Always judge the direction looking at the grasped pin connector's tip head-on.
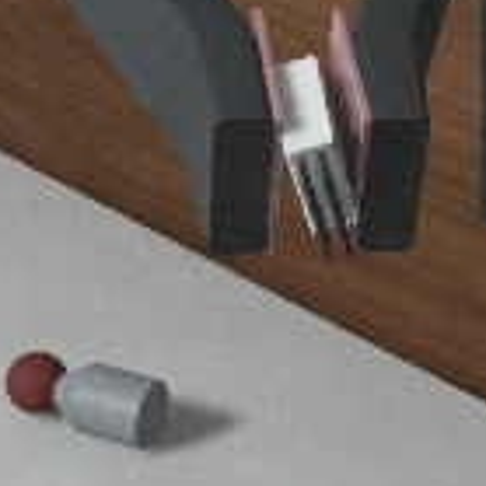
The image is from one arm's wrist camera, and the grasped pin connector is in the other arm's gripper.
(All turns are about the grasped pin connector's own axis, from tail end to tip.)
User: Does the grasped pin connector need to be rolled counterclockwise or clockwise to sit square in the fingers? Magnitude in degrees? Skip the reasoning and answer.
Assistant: clockwise, 19°
